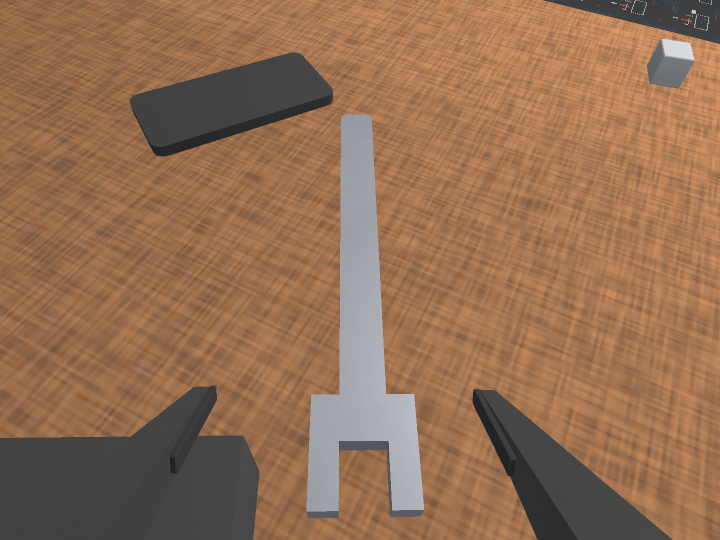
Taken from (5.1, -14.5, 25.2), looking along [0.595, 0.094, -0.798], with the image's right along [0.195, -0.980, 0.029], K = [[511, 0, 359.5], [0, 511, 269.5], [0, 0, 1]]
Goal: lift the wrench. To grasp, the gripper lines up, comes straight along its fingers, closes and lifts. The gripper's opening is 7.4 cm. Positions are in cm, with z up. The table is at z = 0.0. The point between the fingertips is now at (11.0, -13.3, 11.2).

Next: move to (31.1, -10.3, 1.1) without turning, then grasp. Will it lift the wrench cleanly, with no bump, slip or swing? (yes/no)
no

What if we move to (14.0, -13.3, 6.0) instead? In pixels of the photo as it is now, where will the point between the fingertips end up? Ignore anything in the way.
(360, 376)
